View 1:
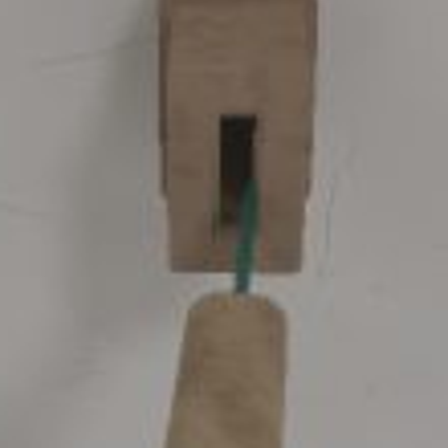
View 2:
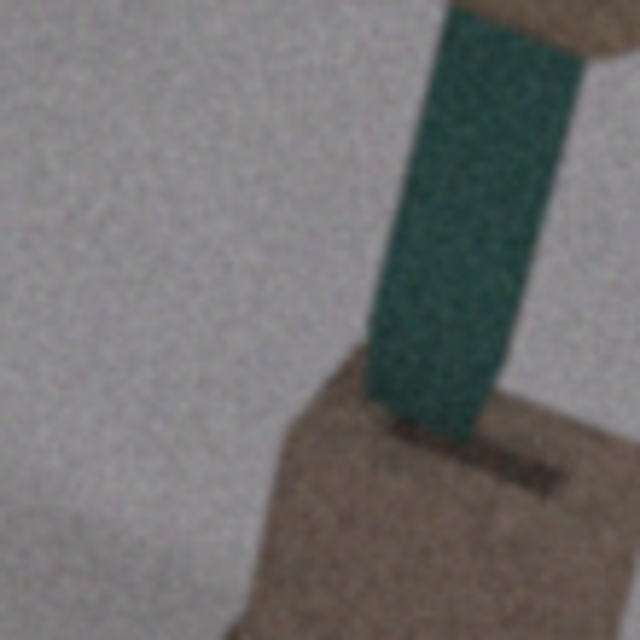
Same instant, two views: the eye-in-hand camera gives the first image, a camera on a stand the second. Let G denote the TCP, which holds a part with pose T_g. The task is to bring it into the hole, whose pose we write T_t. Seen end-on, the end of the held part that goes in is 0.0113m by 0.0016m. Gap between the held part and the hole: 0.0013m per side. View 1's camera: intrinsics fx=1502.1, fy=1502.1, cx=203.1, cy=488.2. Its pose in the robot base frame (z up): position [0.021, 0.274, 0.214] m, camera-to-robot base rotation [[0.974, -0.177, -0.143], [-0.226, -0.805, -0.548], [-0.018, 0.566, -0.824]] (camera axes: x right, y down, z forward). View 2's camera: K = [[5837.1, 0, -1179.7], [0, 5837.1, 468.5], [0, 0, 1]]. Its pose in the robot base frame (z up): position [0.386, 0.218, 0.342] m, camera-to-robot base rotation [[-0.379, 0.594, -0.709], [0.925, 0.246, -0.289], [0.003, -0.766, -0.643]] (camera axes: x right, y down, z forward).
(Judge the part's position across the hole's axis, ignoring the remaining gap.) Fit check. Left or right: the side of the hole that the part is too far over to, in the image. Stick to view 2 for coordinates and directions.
Left

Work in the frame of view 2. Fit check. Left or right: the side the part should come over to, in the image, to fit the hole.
Right

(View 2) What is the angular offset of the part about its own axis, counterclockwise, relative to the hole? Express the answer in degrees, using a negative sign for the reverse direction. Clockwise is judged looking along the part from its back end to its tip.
-4

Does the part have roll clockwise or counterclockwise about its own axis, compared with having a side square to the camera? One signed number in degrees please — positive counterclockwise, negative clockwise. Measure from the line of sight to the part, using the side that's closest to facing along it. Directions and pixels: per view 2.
-19

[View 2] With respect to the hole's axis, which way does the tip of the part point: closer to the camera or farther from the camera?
Closer

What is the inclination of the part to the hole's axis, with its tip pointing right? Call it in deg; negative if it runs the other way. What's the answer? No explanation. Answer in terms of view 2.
-1
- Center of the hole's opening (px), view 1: [236, 175]
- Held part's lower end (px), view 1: [249, 215]
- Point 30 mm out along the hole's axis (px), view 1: [237, 290]
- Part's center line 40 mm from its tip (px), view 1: [231, 381]
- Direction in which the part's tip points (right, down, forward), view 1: [0.07, -0.56, 0.83]
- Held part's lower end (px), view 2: [415, 420]
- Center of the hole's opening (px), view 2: [474, 444]
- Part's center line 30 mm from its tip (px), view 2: [497, 109]
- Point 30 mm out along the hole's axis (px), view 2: [547, 142]
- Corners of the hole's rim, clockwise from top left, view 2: [403, 398], [568, 463], [547, 491], [381, 425]
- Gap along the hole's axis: 0.13 cm
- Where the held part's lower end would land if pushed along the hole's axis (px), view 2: [413, 433]
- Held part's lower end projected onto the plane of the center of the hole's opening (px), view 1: [249, 210]
